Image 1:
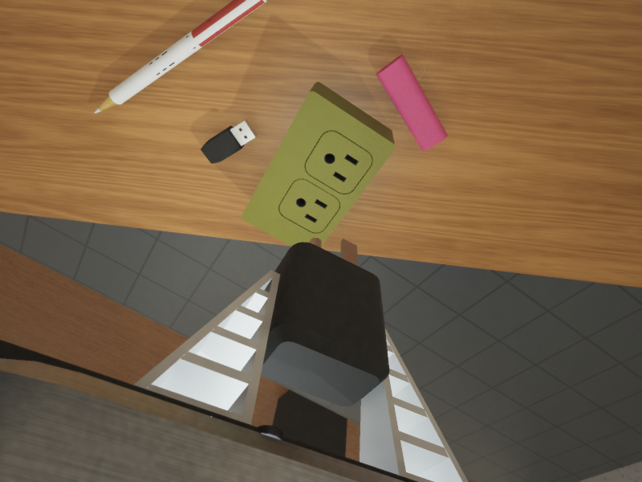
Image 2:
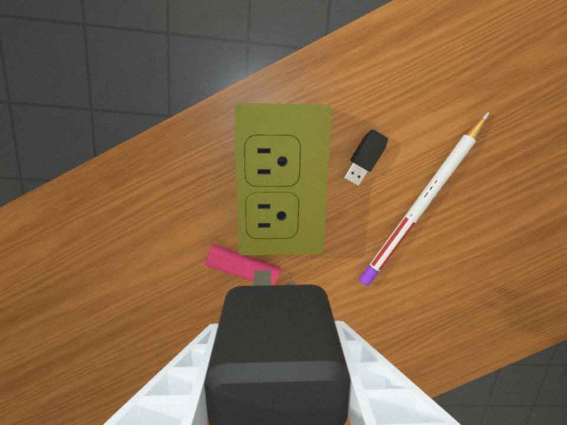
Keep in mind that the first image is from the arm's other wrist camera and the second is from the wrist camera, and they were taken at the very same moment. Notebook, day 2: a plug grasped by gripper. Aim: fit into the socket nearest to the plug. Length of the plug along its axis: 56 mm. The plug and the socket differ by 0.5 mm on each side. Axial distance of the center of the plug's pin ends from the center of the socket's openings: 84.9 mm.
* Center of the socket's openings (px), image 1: [338, 163]
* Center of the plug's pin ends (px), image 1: [329, 248]
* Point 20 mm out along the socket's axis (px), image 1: [335, 178]
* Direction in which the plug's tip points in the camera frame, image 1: [0.06, -0.58, 0.82]
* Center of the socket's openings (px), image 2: [272, 216]
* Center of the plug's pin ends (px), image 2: [276, 285]
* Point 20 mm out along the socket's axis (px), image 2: [273, 226]
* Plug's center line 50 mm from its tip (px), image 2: [277, 390]
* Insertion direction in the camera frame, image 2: [-0.08, -0.30, 0.95]
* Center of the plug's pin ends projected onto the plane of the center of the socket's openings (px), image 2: [268, 217]
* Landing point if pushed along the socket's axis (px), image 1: [342, 164]
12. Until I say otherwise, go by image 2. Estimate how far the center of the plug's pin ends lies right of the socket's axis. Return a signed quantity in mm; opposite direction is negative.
-2.4
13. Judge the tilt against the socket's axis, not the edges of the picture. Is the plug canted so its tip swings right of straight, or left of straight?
Right
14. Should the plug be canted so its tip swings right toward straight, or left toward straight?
Left
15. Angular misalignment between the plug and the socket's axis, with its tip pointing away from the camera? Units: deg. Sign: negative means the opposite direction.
0.0
